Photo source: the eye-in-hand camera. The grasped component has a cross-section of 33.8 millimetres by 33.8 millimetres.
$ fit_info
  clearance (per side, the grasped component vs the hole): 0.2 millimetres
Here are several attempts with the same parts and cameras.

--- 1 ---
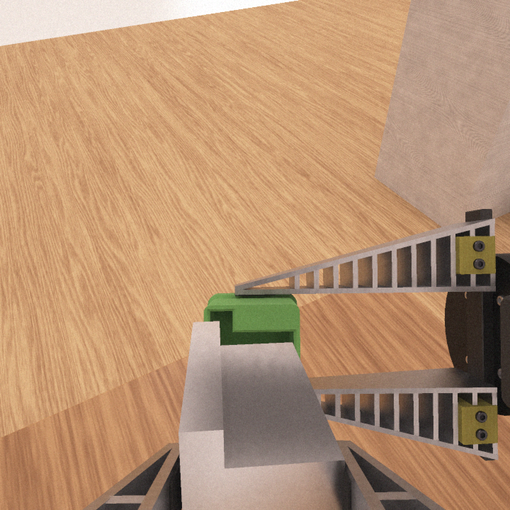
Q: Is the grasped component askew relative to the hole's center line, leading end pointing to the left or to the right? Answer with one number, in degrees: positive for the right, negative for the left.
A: -6

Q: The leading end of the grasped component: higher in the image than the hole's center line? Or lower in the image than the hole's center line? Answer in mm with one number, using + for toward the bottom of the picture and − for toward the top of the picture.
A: -1.5

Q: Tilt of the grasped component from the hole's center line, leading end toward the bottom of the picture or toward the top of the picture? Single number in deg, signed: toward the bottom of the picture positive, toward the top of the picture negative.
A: -12

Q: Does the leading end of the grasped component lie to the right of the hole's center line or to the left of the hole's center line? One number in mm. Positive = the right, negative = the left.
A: -2.6
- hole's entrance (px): [252, 352]

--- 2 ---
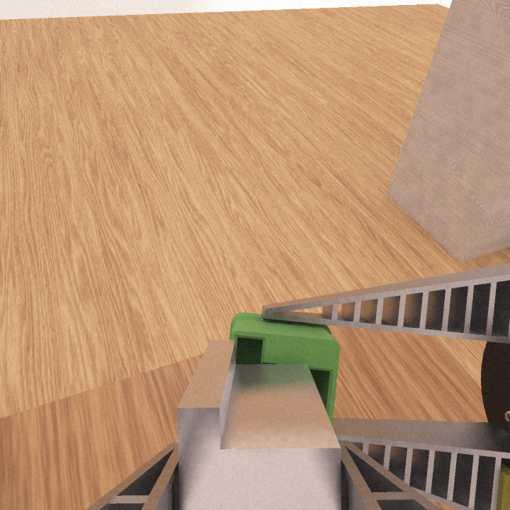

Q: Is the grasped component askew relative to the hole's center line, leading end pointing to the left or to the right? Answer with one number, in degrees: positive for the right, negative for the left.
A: 0

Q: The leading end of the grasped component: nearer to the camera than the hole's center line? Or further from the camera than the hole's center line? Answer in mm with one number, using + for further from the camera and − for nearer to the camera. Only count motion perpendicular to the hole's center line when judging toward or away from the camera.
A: -2.6

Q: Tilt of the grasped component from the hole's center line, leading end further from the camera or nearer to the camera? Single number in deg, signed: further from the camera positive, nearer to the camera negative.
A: -2

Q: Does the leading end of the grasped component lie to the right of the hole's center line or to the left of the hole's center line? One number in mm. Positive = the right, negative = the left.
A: -7.3
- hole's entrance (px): [280, 390]

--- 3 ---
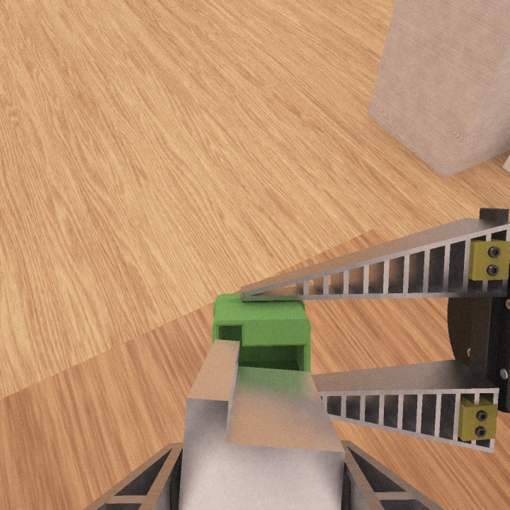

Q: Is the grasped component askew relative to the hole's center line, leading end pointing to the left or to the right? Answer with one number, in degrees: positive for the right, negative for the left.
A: 1

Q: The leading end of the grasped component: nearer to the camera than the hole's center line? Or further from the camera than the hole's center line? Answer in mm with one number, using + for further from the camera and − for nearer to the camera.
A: -1.0

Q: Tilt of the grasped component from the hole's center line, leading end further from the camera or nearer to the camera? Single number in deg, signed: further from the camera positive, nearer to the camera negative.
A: 9

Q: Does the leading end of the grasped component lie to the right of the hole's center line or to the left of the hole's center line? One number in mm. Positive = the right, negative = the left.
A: -1.8
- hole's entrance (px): [262, 366]

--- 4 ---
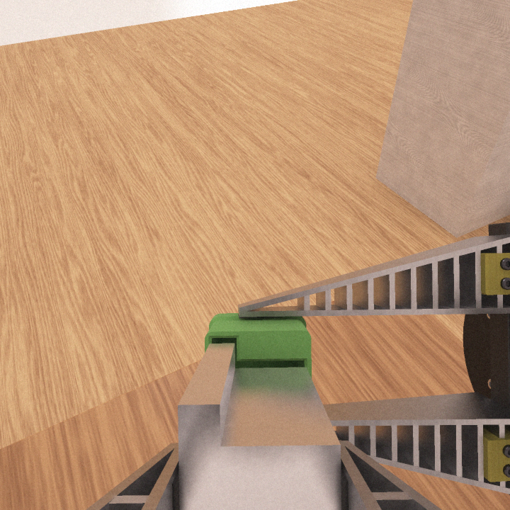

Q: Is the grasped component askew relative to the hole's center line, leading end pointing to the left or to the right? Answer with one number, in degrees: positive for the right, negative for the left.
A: 0

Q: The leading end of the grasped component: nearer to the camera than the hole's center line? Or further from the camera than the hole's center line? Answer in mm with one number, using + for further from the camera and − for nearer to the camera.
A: 0.0

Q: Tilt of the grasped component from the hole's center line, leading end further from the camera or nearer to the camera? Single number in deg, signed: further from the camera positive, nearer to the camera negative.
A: 0

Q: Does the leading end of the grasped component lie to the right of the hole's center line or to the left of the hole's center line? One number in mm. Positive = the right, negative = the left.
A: 0.0
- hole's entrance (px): [258, 384]

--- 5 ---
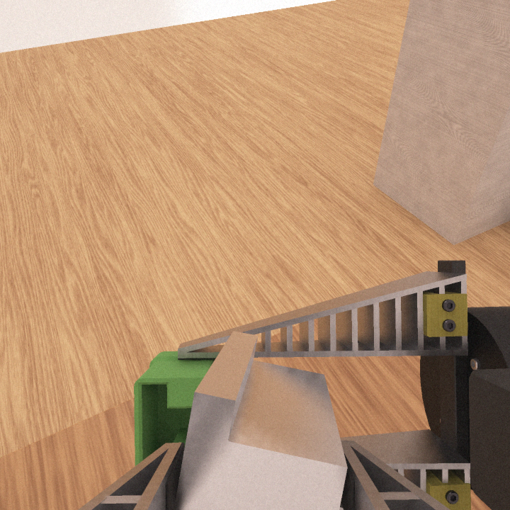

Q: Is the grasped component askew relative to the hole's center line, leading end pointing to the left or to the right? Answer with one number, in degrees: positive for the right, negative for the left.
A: 4

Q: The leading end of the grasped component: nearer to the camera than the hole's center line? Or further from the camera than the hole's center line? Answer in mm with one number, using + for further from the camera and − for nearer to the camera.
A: -23.1

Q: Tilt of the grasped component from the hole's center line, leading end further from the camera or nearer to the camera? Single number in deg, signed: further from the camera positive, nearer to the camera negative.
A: -3

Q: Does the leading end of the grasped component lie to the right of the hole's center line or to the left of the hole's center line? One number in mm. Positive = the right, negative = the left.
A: 26.1
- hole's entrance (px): [188, 432]

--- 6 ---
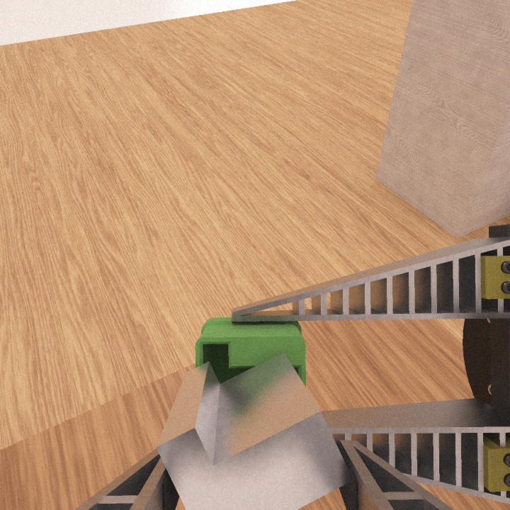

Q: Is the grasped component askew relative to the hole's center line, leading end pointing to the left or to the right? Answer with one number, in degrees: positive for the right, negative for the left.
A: -4

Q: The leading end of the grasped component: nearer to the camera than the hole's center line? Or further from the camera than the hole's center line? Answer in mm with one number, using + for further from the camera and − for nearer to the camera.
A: 0.0

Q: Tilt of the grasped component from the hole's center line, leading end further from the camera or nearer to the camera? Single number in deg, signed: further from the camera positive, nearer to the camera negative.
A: 2

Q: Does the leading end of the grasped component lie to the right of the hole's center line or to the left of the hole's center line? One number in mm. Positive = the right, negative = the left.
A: 0.0
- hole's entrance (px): [251, 392]
